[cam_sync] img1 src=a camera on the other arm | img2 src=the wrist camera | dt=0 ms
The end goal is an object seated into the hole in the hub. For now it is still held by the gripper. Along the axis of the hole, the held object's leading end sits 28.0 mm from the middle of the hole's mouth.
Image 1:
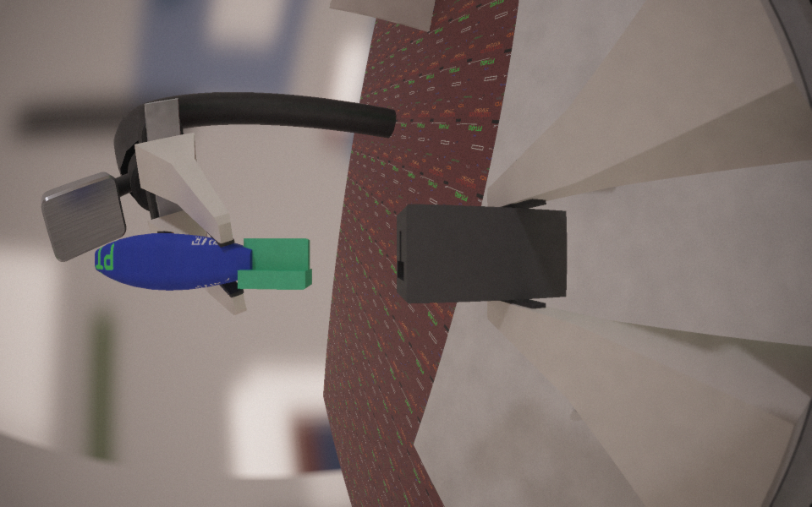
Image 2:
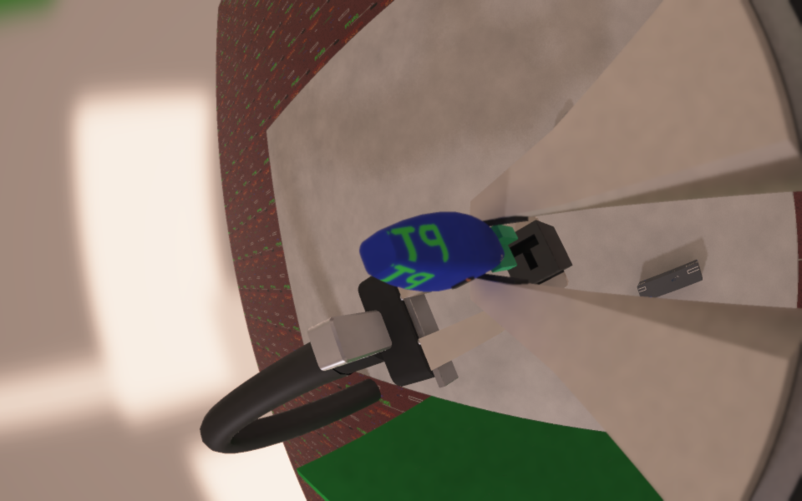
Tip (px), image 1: (308, 263)
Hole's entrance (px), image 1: (400, 254)
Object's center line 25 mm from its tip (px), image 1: (232, 262)
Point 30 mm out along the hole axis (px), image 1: (303, 254)
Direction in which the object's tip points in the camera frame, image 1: [0.99, 0.00, 0.12]
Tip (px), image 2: (505, 251)
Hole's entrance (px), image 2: (527, 254)
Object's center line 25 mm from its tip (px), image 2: (483, 251)
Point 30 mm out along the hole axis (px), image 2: (509, 255)
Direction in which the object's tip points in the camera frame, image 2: [0.61, 0.00, 0.79]
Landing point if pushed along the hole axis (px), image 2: (523, 251)
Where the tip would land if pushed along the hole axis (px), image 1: (401, 263)

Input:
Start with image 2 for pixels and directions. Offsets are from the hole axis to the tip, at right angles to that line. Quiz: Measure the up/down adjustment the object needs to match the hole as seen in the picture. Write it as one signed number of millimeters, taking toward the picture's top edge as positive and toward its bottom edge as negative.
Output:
-1.7 mm

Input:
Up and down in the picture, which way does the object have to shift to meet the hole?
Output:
Down

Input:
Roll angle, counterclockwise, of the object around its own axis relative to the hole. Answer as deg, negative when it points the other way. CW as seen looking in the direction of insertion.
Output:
0

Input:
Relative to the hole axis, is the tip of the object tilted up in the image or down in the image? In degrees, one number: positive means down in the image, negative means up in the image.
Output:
0
